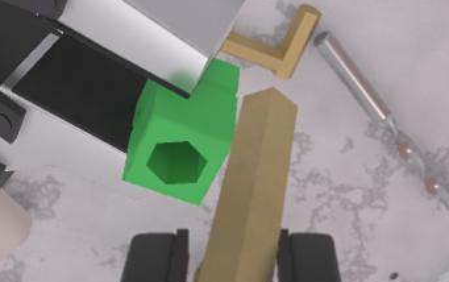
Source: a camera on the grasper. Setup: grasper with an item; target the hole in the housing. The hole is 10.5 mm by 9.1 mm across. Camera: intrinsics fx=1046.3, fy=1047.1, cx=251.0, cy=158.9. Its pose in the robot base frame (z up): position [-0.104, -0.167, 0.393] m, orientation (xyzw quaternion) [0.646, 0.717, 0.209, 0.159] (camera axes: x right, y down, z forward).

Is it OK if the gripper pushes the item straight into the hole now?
No. Swing the item's tail end 5° to the right and 10° away from the viewer, pivoting on its tip. Turn it 15° clockwise, as seen from its tail end. Shift the item 14.1 mm to the left and 13.0 mm away from the viewer. Then slide it straight in.
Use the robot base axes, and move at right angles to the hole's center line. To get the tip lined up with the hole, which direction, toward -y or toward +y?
-y
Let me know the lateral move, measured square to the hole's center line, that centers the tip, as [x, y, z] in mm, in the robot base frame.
[13.1, -13.7, -3.1]
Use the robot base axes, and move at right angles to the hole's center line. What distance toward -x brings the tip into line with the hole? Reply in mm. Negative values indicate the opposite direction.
-13.1
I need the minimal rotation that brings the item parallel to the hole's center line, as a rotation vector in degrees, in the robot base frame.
[-5, 9, 1]
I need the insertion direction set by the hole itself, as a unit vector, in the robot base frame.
[-0.17, 0.06, -0.98]
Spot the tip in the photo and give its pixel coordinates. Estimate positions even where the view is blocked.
[268, 113]
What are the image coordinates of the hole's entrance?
[176, 163]
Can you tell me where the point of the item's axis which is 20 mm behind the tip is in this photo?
[256, 177]
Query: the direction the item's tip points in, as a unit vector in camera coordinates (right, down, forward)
[0.10, -0.49, 0.86]
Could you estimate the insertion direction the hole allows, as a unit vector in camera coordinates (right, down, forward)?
[0.04, -0.64, 0.77]
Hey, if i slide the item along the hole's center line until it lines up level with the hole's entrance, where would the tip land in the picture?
[268, 109]
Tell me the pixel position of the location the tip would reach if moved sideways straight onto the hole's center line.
[176, 167]
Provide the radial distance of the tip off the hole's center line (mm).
19.2 mm
